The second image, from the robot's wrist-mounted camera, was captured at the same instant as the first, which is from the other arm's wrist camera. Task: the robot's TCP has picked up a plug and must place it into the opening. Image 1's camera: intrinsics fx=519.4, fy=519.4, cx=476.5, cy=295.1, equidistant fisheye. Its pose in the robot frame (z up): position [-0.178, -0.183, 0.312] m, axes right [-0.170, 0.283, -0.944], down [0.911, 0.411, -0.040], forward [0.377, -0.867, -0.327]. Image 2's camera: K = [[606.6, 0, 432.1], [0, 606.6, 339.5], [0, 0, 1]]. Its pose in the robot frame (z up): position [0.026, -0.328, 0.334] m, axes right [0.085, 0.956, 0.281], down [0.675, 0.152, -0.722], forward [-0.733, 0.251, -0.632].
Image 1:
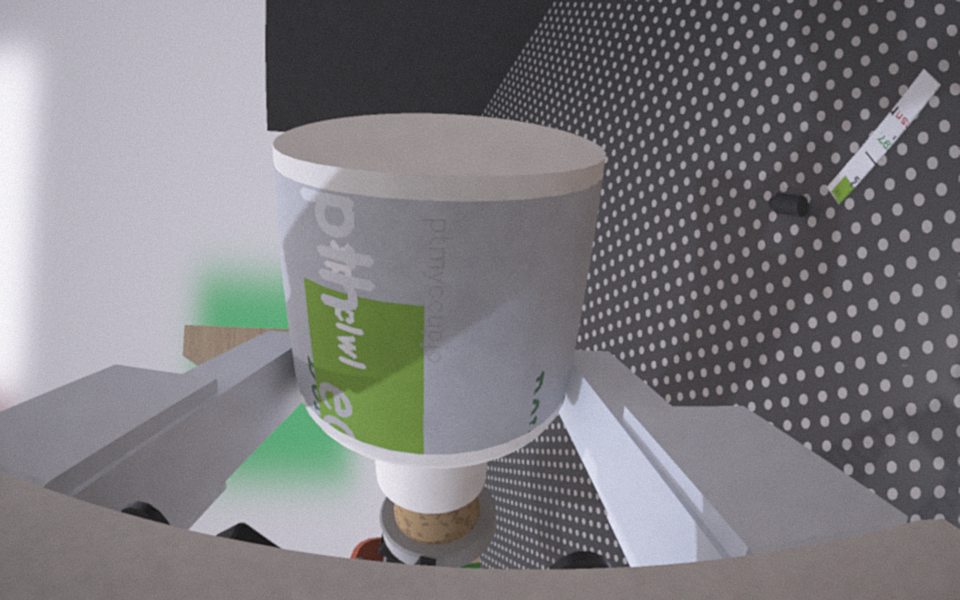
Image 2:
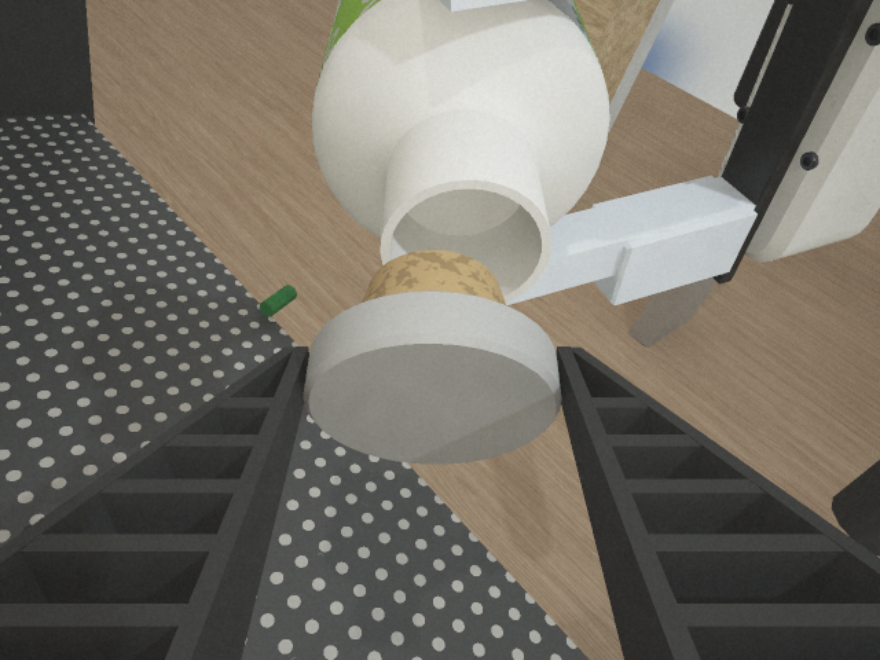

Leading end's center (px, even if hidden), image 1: (433,482)
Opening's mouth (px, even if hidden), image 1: (431,471)
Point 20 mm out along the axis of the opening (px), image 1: (431,512)
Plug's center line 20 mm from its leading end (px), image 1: (438,518)
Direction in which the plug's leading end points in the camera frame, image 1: [-0.04, -0.88, -0.47]
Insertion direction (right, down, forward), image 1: [0.06, -0.89, -0.46]
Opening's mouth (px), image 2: (465,252)
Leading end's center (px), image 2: (434,295)
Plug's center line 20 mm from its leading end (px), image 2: (432,390)
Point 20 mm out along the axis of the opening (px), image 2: (469,329)
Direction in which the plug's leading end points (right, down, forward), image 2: [0.02, -0.81, 0.58]
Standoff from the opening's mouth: 11.6 mm
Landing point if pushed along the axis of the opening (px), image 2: (434,253)
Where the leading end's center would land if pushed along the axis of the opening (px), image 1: (433,457)
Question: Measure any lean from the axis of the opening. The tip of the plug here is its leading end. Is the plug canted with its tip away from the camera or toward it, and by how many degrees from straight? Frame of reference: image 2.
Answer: Tip toward the camera, 5.5°
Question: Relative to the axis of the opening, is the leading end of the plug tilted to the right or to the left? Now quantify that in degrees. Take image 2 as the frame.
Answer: Right, 1.2°
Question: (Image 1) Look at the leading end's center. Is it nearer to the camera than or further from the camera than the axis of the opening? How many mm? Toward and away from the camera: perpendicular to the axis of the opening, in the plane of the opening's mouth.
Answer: Further, 6.1 mm
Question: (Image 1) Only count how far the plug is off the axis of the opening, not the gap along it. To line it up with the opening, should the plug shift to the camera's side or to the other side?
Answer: the camera's side
